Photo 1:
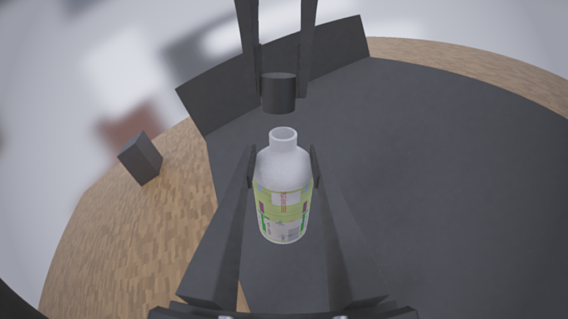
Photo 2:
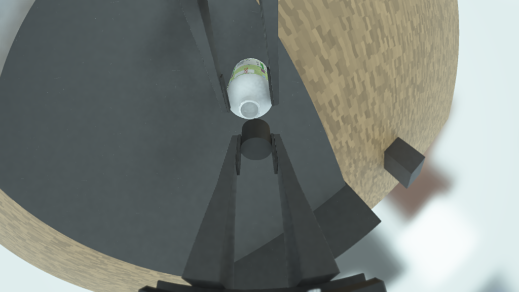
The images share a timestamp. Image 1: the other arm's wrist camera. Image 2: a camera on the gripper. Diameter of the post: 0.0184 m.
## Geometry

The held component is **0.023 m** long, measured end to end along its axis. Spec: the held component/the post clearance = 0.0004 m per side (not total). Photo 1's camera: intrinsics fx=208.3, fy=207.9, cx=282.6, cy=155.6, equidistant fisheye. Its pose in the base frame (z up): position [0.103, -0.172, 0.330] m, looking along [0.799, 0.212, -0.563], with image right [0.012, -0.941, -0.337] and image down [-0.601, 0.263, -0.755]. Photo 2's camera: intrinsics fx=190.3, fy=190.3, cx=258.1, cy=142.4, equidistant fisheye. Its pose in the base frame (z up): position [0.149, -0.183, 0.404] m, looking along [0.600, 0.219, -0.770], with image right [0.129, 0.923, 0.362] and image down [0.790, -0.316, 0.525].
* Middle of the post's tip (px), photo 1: (283, 133)
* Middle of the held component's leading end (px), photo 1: (278, 108)
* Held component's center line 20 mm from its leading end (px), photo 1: (278, 80)
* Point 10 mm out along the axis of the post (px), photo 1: (283, 119)
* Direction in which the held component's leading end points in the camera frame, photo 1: [-0.01, 0.85, 0.53]
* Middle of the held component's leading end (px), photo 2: (255, 129)
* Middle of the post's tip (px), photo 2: (249, 110)
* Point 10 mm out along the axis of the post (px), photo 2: (249, 115)
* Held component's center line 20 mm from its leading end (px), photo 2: (256, 146)
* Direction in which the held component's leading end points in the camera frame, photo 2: [-0.03, -0.67, 0.74]
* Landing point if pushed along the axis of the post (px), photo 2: (255, 122)
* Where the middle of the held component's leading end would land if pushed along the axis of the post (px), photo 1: (278, 124)
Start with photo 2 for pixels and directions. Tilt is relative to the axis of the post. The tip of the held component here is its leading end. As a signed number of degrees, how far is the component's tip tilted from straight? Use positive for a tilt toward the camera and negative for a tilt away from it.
+5°
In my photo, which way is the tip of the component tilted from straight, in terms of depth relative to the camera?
Toward the camera
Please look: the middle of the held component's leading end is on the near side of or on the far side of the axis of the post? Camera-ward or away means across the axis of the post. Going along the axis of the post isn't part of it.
Far side
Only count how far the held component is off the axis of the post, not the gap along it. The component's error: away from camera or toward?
Away from the camera.
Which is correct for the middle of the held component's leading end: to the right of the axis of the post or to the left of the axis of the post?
Right
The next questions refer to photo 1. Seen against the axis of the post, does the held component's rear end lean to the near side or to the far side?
Far side
